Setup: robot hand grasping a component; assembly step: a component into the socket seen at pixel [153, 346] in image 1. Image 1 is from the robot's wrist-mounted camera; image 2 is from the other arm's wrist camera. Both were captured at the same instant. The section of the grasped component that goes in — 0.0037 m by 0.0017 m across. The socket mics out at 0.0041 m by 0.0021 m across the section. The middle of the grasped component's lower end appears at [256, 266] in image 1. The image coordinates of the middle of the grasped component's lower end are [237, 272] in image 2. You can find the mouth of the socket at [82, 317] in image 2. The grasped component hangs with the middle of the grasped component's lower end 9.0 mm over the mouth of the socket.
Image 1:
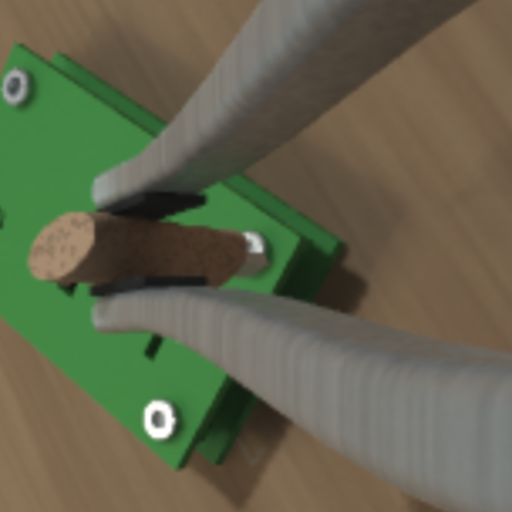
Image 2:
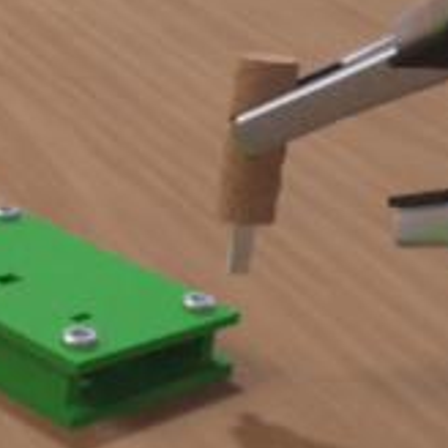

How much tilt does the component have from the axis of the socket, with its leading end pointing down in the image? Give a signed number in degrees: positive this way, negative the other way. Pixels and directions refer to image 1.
1
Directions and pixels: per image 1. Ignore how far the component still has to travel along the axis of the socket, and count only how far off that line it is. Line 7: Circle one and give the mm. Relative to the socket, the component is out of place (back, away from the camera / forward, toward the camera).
Forward, toward the camera, 24 mm
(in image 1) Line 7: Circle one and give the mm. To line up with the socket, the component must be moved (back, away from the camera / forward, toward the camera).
Back, away from the camera, 24 mm
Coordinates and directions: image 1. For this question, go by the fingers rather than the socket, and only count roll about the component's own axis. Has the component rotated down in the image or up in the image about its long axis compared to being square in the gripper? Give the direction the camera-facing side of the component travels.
Up
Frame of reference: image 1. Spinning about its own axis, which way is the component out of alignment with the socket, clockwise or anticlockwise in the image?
It's out clockwise.
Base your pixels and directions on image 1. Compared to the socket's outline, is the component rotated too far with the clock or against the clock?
with
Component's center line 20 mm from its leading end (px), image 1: [164, 256]
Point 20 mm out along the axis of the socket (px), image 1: [64, 348]
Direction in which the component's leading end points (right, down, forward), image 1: [0.67, 0.00, 0.74]
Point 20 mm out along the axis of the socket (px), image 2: [94, 207]
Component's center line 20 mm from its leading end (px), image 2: [253, 164]
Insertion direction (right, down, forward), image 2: [-0.16, 0.93, 0.33]
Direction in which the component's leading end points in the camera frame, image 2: [-0.16, 0.94, 0.31]
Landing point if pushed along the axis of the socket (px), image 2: [230, 319]
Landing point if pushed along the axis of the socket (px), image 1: [293, 268]
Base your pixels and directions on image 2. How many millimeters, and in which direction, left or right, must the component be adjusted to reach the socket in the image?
26 mm, left
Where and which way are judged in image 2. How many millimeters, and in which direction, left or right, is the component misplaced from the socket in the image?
26 mm, right
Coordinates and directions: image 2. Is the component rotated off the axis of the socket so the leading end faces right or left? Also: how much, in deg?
0 degrees
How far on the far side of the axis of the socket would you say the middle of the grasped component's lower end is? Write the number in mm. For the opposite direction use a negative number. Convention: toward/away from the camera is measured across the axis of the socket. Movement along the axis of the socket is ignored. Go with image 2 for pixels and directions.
7
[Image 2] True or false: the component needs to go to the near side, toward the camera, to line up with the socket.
True
